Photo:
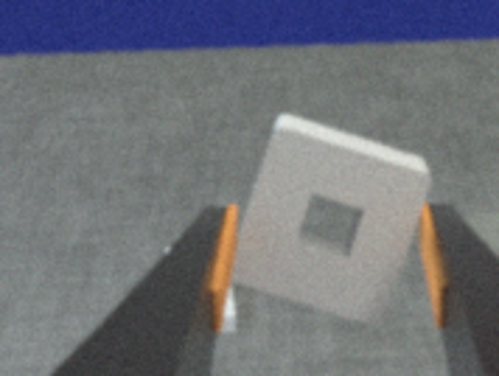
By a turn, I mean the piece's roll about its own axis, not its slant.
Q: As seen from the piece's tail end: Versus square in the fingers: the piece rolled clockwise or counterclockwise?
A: clockwise

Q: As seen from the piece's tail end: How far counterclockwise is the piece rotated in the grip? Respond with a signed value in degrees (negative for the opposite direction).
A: -19
